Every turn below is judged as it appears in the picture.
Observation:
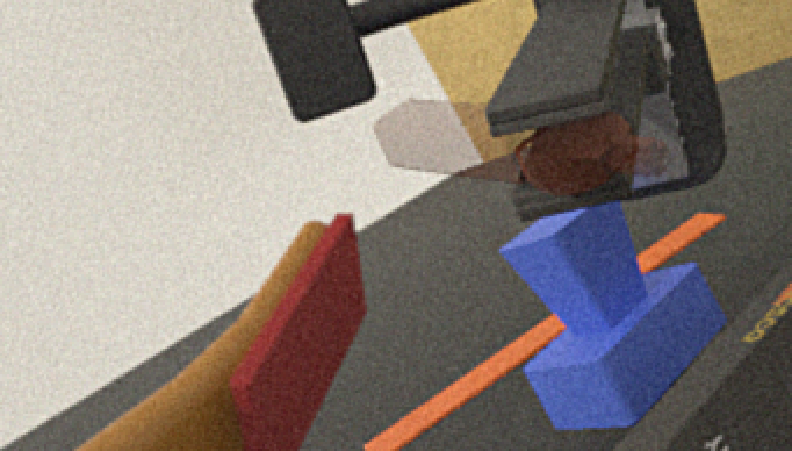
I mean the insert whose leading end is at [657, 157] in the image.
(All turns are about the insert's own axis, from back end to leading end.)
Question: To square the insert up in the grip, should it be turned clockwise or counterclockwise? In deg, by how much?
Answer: Clockwise, 5.8 degrees
